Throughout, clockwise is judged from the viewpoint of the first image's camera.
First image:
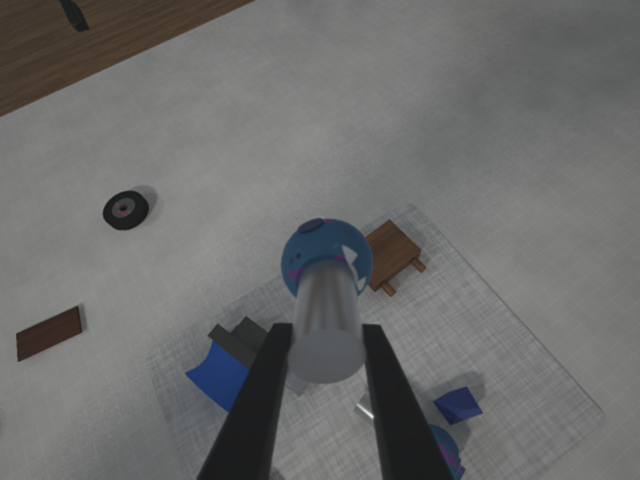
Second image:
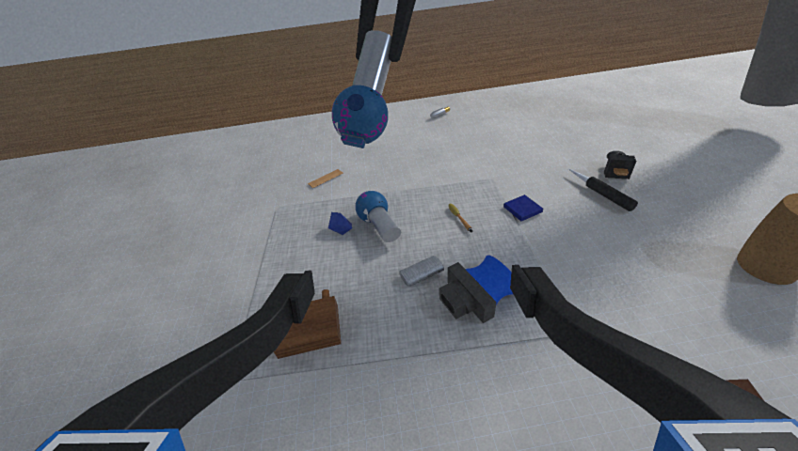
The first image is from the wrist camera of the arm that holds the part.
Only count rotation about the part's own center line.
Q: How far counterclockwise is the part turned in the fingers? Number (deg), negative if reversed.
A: +21
